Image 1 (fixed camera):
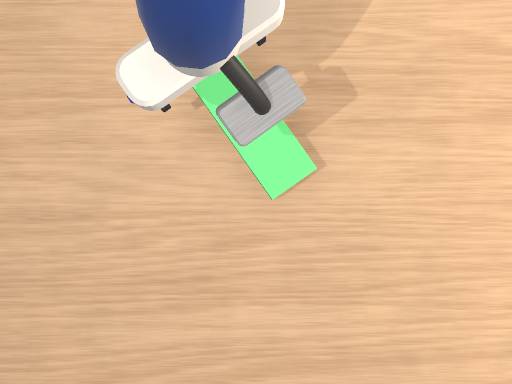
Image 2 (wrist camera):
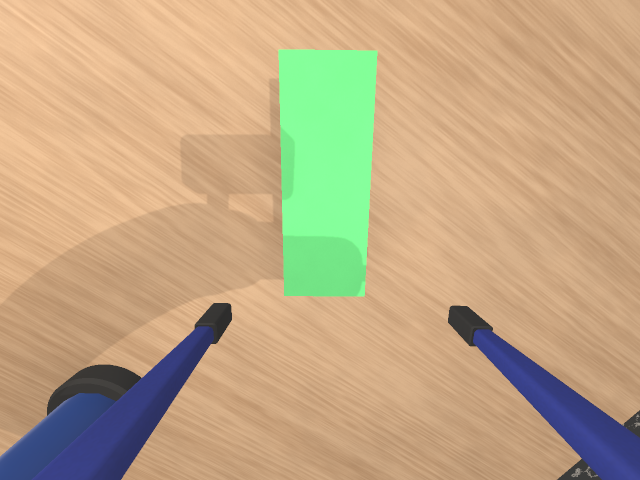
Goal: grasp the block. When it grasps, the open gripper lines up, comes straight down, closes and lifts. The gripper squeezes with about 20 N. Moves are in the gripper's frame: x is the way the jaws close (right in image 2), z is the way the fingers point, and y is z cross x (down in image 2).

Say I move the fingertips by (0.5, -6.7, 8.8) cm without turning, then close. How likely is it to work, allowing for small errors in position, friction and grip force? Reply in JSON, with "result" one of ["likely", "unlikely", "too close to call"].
{"result": "likely"}

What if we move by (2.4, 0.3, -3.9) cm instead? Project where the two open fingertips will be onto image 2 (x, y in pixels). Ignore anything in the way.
(268, 385) and (586, 388)

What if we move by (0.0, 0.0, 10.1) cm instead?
(272, 251) and (388, 253)
